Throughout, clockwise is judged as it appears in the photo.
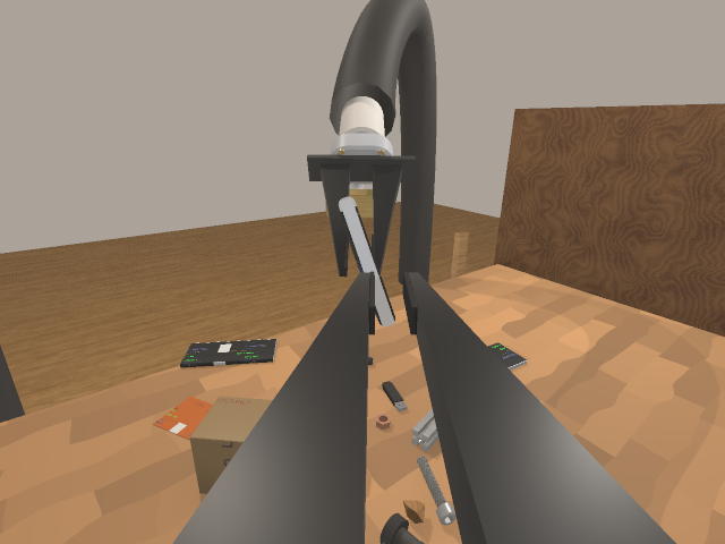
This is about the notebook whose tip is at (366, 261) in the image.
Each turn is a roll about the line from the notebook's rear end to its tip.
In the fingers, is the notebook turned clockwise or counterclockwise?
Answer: Counterclockwise

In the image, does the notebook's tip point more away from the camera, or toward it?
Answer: Toward
